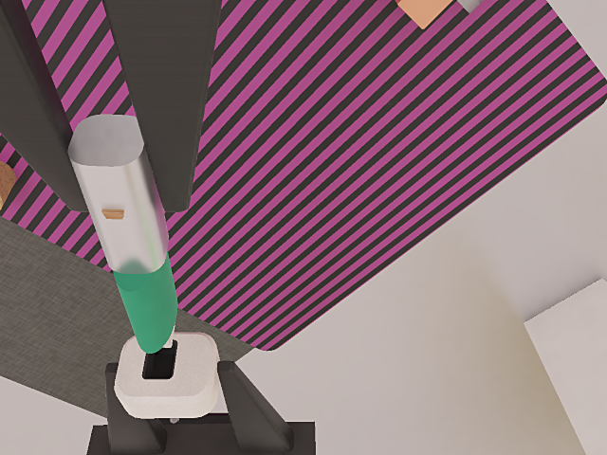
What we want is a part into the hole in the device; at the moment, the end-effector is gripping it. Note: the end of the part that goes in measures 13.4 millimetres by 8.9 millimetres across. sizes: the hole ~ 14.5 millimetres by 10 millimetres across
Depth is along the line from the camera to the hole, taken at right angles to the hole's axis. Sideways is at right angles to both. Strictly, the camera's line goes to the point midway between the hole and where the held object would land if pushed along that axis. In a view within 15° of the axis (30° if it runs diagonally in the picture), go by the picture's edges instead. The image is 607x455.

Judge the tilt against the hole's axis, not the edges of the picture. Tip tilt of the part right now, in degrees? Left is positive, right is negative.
+2.7°

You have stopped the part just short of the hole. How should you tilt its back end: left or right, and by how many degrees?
Left, 2.7°

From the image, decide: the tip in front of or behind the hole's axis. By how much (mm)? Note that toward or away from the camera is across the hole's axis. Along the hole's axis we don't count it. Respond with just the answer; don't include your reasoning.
2.3 mm in front

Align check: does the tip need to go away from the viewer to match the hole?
yes

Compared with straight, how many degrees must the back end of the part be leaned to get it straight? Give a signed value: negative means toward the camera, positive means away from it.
+1.6°

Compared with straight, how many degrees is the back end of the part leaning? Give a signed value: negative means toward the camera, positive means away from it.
-1.6°

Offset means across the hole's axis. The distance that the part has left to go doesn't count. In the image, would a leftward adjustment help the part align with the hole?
Yes

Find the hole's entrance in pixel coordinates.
(160, 359)

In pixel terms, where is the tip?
(161, 330)

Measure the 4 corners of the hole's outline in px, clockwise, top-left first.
(150, 341), (176, 341), (170, 377), (143, 377)

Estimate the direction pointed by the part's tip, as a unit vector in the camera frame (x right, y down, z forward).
[-0.07, 0.63, 0.77]

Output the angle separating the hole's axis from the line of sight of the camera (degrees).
28.5

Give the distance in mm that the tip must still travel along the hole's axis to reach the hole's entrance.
22.5 mm
